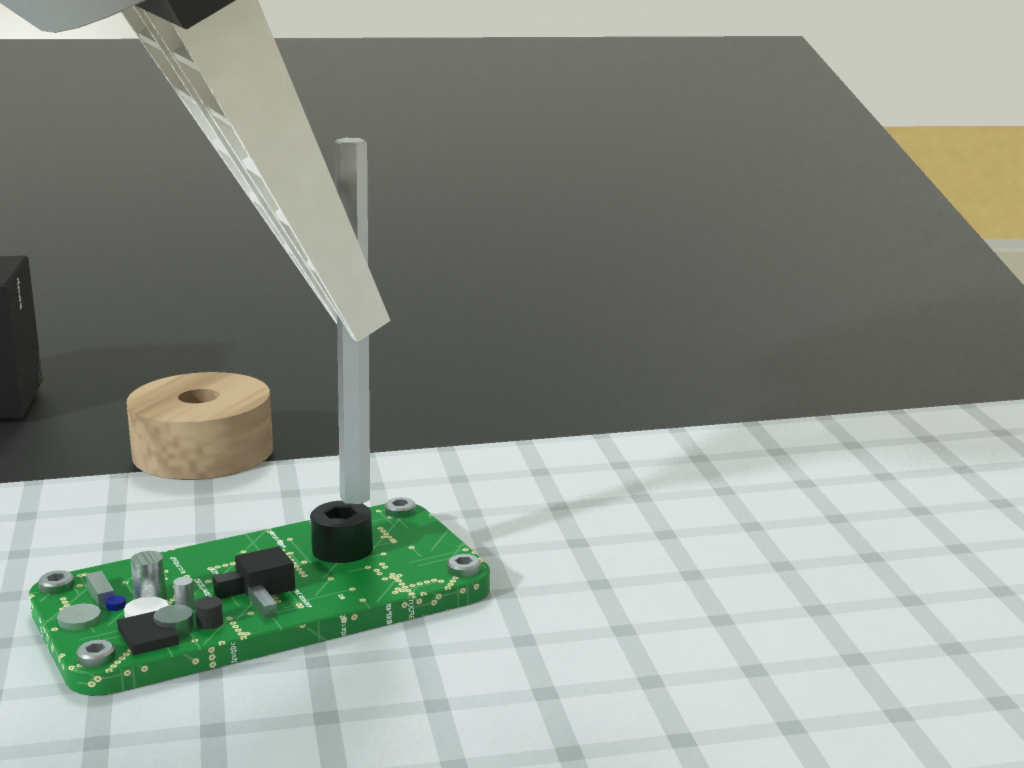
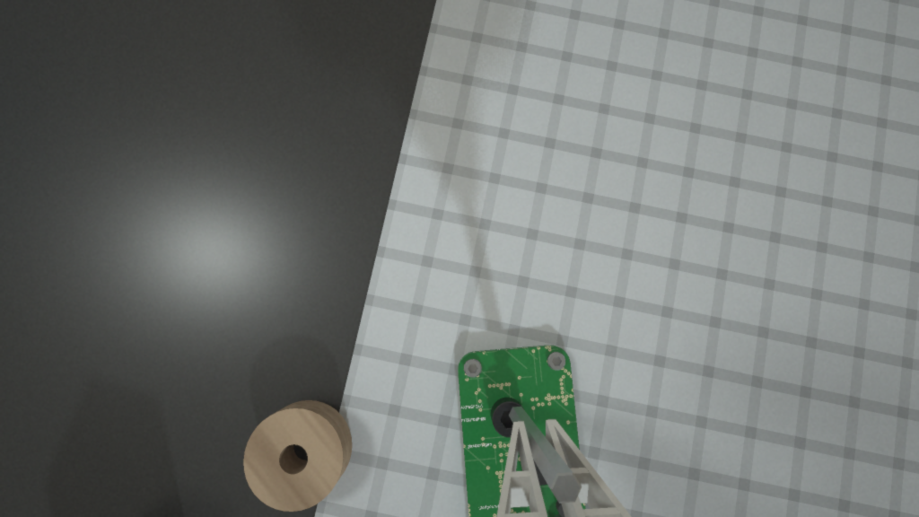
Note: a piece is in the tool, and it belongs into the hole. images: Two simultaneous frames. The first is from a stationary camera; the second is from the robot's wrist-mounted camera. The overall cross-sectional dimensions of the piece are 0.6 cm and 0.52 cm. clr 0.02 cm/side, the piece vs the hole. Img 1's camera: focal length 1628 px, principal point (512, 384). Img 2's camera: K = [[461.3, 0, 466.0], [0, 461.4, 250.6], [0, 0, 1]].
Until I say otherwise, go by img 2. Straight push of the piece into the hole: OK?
Not yet. Tilt the piece's rear end 2.0° down in the image, pivoting on its tip. Shift the piece 2.2 mm left and 2.4 mm down in the image. Then guide it straight in.
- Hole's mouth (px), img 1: (340, 512)
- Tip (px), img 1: (355, 500)
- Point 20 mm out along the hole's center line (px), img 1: (336, 418)
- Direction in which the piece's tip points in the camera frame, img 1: [-0.02, 0.94, 0.33]
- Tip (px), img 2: (517, 414)
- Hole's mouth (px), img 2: (509, 419)
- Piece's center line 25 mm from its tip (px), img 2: (528, 431)
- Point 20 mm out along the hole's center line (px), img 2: (517, 435)
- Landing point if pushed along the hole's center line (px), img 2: (516, 412)
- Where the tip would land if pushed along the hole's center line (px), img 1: (355, 514)
